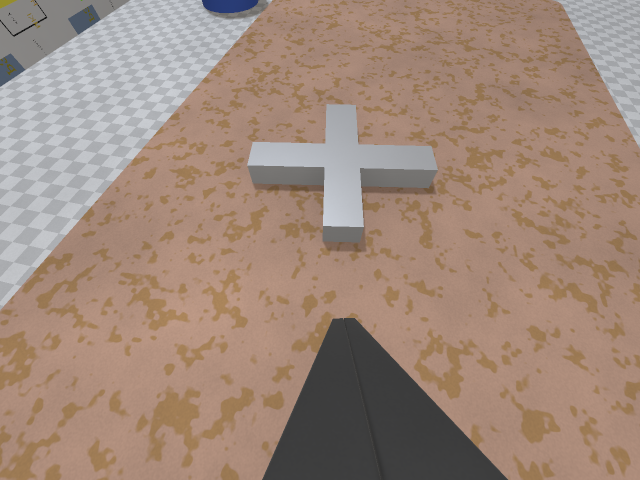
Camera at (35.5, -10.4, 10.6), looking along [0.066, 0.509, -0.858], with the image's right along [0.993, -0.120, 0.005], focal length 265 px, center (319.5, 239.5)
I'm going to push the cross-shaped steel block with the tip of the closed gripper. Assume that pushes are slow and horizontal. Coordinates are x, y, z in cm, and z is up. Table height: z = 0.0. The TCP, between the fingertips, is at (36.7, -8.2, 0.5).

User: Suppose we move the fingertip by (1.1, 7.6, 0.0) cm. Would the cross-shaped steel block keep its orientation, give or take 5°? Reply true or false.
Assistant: true
